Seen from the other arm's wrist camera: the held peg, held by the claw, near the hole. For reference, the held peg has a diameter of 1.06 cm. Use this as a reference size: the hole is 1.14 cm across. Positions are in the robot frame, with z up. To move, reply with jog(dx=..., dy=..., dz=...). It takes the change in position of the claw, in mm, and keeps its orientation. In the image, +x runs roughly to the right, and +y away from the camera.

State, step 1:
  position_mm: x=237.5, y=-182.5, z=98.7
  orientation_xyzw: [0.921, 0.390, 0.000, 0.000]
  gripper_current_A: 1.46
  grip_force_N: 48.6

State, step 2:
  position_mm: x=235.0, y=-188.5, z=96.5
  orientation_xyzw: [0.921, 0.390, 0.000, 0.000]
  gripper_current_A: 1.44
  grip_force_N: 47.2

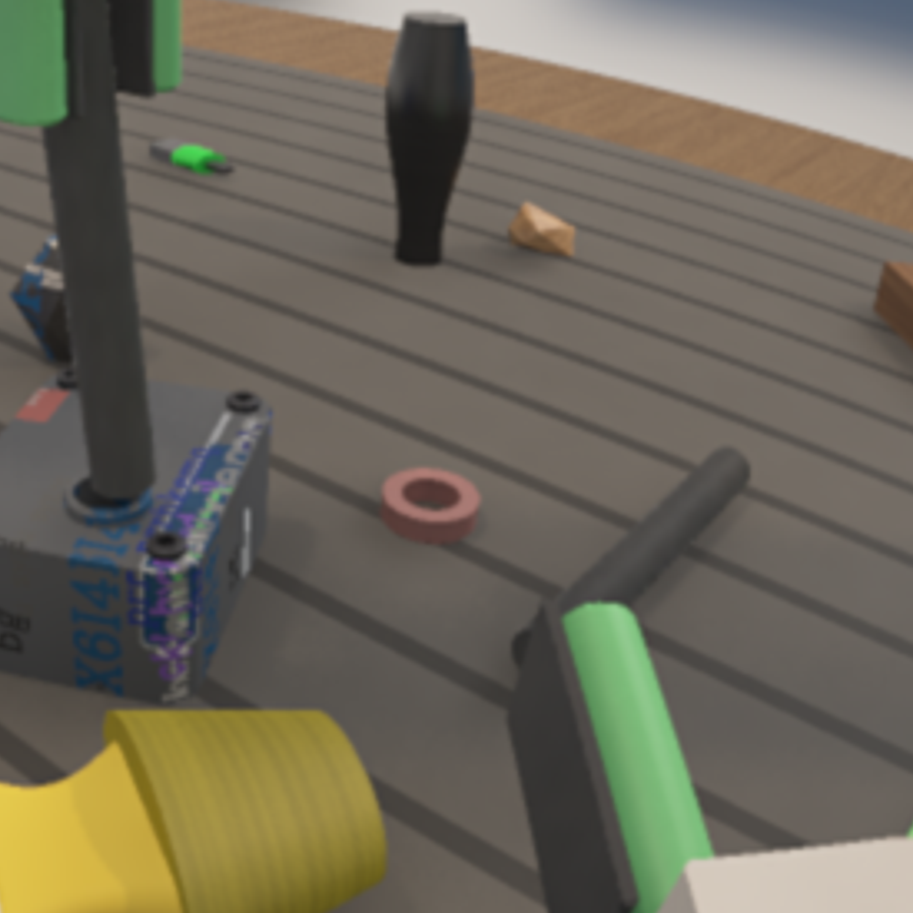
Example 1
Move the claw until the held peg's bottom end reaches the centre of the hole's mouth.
jog(dx=-2.8, dy=1.8, dz=-3.5)

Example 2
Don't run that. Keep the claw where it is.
jog(dx=0.0, dy=0.0, dz=0.0)
